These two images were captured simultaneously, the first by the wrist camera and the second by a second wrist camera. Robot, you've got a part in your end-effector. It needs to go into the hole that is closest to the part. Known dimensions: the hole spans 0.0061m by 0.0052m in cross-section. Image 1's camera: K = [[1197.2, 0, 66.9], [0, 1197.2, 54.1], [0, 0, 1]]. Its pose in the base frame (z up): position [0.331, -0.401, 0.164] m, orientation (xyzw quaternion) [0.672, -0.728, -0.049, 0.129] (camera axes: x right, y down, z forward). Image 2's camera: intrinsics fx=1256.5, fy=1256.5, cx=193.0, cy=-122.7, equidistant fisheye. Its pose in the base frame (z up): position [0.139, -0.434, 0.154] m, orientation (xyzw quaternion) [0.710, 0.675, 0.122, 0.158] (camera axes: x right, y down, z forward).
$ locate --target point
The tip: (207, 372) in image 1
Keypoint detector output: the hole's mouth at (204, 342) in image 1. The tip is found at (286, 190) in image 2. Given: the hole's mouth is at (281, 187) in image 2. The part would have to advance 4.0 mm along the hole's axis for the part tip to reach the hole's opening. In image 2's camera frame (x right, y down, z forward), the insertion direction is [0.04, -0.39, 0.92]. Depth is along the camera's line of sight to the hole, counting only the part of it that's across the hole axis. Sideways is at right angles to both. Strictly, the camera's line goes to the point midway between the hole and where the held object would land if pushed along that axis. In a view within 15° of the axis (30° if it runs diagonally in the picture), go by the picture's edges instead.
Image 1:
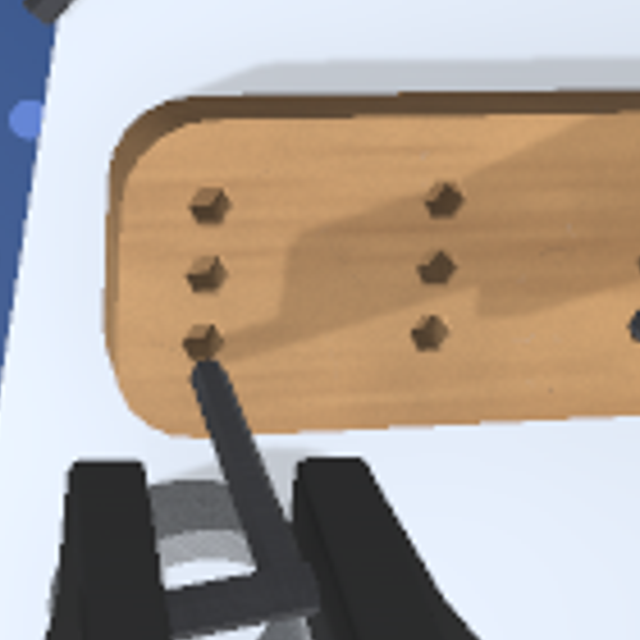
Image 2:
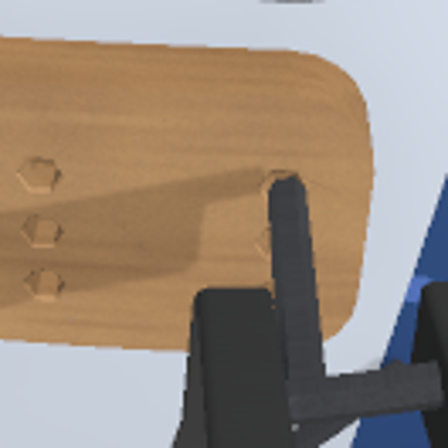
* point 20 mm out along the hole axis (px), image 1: (240, 417)
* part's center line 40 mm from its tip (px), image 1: (284, 577)
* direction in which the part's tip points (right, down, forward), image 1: [-0.10, -0.30, 0.95]
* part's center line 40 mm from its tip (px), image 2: (303, 388)
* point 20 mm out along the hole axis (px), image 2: (284, 280)
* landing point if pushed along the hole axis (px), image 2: (285, 172)
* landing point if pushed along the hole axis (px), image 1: (200, 358)

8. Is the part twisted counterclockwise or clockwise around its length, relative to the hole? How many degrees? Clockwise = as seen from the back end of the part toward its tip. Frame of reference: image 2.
counterclockwise, 10°

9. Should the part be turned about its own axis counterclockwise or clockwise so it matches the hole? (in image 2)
clockwise

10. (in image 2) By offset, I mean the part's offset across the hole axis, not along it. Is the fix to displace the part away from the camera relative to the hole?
Yes

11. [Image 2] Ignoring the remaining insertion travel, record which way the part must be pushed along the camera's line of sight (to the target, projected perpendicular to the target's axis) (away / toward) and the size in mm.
Away, 3 mm

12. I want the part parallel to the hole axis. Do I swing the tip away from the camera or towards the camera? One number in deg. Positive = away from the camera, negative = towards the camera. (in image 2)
-3

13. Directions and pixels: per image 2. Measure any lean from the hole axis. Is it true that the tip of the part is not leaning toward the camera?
Yes

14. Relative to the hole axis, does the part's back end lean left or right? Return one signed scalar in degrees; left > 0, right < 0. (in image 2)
-2
